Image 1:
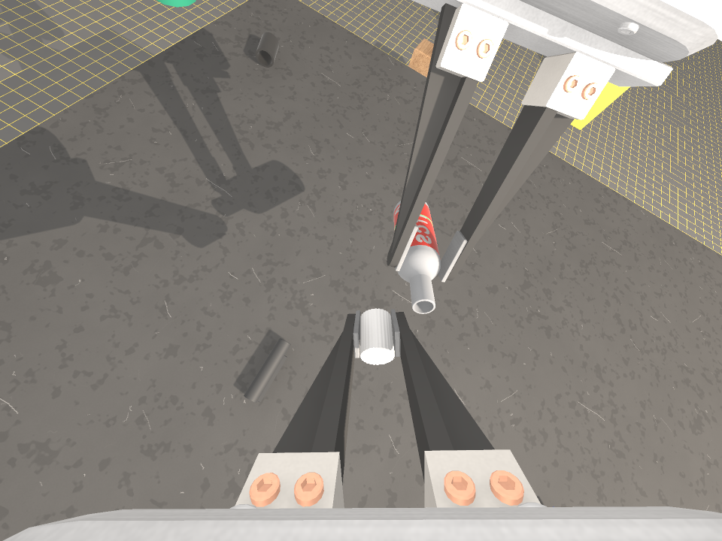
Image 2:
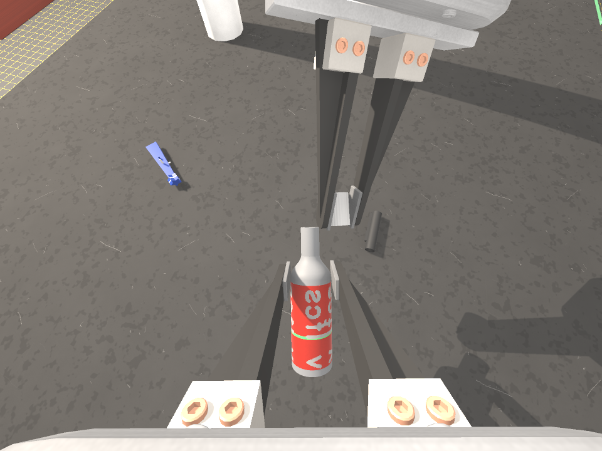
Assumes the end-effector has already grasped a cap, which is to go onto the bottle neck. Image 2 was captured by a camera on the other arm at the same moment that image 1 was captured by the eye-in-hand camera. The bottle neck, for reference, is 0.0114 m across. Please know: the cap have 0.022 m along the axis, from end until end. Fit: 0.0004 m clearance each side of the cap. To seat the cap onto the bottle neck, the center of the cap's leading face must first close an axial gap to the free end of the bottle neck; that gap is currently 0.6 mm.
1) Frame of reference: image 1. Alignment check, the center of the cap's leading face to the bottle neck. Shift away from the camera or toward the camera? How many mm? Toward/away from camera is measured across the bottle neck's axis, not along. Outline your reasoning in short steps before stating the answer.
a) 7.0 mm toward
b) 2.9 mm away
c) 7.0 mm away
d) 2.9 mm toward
Image 1: leading end at (375, 318), bottle neck at (423, 307)
Image 2: leading end at (338, 225), bottle neck at (309, 227)
Let g be the gap along the axis, d the offset away from image 1's camera, and s the offset to the right in image 1
s ≈ -24.2 mm
In image 1 it looks 3.1 mm out along the axis: 0.79 g + 0.61 d + 0.07 s = 3.1
In image 2 it looks 1.1 mm out along the axis: 1.0 g + 0.03 d - 0.01 s = 1.1
Solving: g = 0.6 mm, d = 7.0 mm
Answer: a
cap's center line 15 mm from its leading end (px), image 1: (376, 343)
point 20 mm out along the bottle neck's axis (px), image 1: (428, 343)
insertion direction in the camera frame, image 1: [0.06, -0.69, 0.72]
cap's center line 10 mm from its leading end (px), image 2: (337, 210)
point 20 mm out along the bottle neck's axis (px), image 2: (309, 194)
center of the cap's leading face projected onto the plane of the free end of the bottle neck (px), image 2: (338, 226)
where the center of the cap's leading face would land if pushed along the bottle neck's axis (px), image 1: (375, 317)
